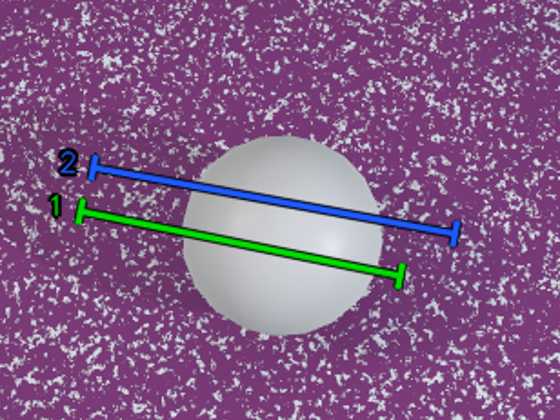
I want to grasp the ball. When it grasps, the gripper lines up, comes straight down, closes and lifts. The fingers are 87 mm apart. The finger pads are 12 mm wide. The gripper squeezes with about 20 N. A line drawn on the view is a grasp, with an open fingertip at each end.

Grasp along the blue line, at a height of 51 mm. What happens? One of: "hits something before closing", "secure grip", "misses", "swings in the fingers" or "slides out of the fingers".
slides out of the fingers
